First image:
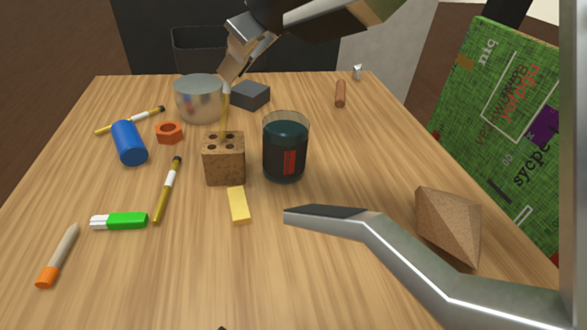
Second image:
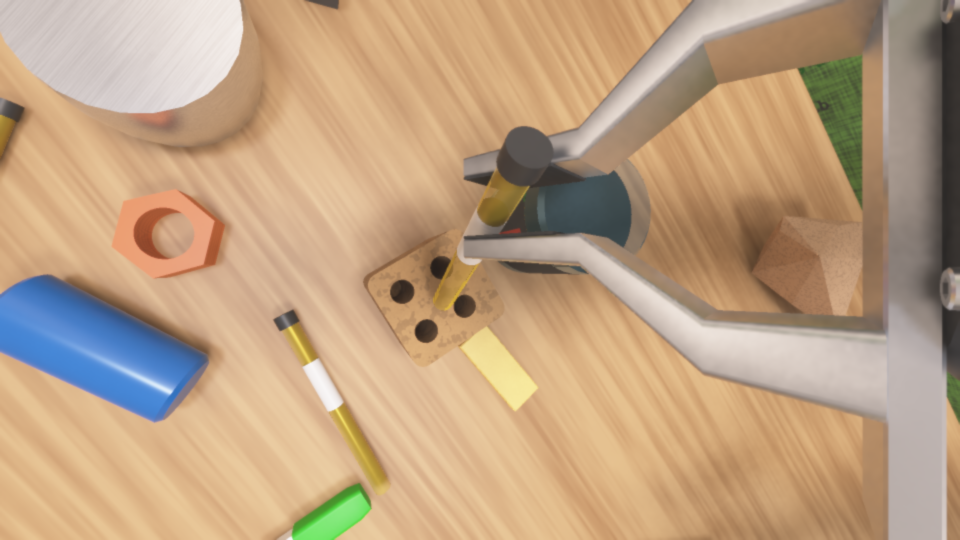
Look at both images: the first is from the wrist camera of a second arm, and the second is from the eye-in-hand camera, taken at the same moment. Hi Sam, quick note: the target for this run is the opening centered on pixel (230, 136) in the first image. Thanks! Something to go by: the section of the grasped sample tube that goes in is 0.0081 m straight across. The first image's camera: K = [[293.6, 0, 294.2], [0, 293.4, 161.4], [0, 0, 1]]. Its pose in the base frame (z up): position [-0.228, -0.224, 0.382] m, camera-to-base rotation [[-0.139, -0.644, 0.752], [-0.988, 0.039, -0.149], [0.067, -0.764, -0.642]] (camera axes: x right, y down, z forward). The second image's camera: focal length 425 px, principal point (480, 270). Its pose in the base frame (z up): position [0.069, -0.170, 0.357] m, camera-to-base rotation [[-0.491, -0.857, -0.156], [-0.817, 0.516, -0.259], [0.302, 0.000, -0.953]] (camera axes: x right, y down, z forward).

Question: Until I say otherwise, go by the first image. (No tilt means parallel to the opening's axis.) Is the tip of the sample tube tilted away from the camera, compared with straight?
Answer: No
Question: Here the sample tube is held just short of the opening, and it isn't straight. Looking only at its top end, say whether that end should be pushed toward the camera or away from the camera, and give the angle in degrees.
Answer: Toward the camera, 18.7°
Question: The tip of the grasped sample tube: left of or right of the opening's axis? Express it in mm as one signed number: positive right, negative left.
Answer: -8.8
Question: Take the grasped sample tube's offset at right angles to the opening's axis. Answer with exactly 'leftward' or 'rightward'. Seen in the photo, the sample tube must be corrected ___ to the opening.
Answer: rightward
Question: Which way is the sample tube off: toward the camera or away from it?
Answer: Toward the camera, 10.3 mm.
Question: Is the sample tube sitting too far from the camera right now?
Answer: No
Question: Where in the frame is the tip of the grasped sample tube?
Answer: (222, 138)
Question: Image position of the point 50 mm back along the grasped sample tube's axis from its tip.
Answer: (226, 92)
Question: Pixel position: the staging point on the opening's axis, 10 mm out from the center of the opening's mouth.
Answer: (229, 129)
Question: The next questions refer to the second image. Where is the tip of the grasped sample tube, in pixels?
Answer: (442, 301)
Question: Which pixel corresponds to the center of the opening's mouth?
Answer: (441, 267)
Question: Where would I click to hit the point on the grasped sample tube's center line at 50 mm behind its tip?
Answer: (471, 250)
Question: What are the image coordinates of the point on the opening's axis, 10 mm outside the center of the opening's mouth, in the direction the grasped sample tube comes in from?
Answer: (447, 267)
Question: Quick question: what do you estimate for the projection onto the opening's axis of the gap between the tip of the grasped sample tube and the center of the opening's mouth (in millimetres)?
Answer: 5.6 mm
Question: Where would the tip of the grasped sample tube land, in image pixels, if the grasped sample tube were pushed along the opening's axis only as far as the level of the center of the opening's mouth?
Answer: (439, 300)
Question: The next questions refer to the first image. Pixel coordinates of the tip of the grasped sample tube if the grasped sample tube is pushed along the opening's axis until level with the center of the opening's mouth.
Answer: (222, 142)
